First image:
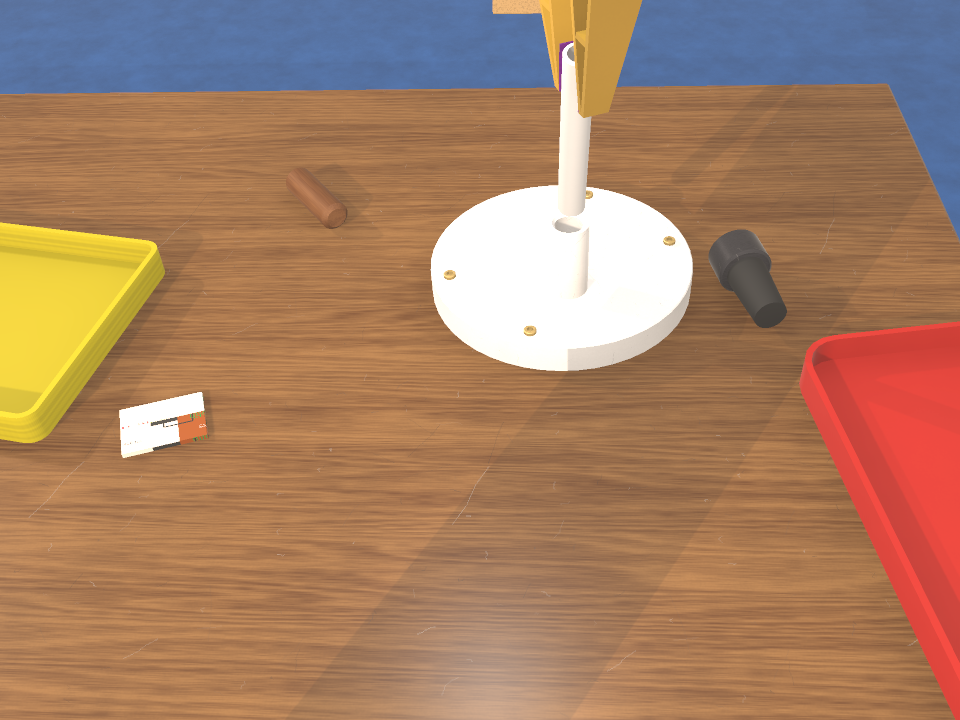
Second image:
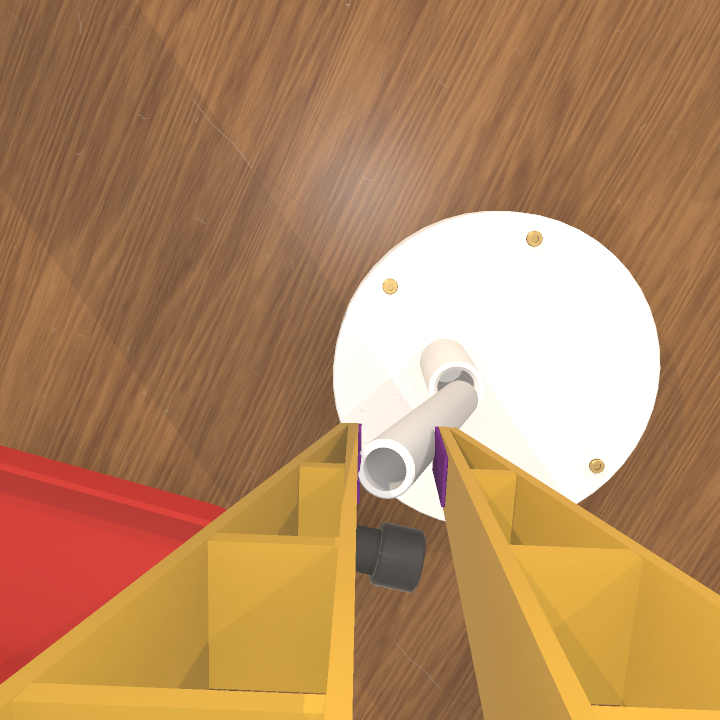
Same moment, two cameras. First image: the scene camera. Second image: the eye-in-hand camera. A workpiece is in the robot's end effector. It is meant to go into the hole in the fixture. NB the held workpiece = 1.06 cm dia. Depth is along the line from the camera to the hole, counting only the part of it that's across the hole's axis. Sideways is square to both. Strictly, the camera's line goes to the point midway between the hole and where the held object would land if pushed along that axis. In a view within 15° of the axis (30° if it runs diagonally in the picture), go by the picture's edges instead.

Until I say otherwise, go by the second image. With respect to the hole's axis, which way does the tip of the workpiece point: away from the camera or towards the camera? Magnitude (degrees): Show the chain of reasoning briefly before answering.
Tip at (459, 399)
50 mm back along its center line: (422, 434)
If it were straight, that would be at (490, 466)
The difference has a component of 52.5 px towards the camera
At about 4.39 px/mm, that's 52.5 / 4.39 = 12.0 mm
Its rear end leans asin(12.0 / 50) = 14° that way, so its tip points away from the camera
Final answer: away, 14°

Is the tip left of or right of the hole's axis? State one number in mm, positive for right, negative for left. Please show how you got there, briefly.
Tip at (459, 399), hole at (456, 388)
Gap along the axis ≈ 8.0 mm
Pushed straight in, it lands at (455, 391)
Its miss has a component of 1.8 px left
Scale that way ≈ 3.42 px/mm
Offset = 1.8 / 3.42 = 0.5 mm
Final answer: -0.5

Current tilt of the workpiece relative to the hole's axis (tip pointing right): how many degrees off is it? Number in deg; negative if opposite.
12
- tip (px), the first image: (571, 205)
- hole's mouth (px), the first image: (568, 222)
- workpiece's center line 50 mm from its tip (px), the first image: (575, 118)
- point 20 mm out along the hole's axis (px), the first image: (569, 179)
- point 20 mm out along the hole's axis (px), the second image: (466, 408)
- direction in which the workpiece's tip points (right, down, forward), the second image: [0.30, -0.09, 0.95]
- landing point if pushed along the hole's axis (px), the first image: (571, 222)
